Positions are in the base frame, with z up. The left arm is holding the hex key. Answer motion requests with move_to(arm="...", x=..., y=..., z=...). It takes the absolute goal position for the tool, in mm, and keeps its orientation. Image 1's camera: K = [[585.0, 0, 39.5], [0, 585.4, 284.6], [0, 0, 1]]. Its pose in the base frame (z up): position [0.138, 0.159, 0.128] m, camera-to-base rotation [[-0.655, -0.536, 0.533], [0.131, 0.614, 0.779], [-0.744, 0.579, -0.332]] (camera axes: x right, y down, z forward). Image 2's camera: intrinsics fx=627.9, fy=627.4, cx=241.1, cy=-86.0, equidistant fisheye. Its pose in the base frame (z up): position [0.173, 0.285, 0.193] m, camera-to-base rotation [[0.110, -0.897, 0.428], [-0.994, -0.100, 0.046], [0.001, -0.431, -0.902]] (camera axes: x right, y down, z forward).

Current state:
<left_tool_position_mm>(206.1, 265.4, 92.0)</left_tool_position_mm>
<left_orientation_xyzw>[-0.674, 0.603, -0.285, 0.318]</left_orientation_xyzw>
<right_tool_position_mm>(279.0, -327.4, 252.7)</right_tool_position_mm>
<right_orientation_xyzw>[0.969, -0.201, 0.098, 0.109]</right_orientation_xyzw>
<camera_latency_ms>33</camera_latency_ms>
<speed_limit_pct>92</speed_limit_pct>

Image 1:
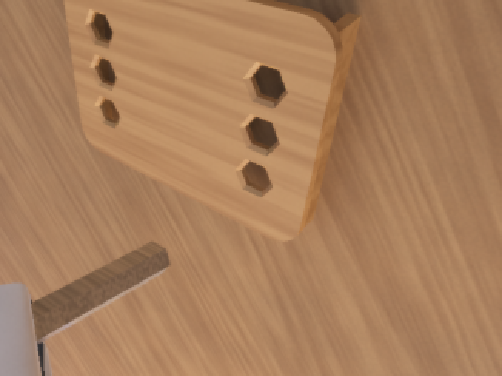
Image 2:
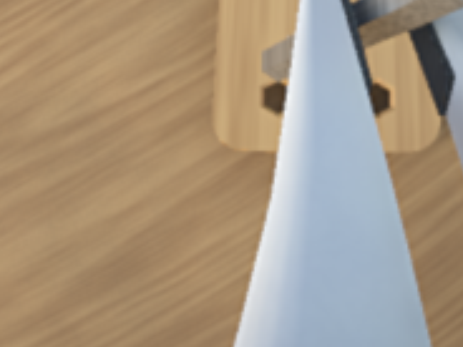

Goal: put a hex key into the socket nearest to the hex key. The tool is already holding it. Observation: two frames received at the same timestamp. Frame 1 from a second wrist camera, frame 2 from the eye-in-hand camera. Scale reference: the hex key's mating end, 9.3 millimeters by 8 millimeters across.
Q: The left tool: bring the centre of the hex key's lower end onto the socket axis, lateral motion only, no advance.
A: move_to(arm="left", x=204.2, y=262.5, z=92.0)
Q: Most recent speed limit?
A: 92%
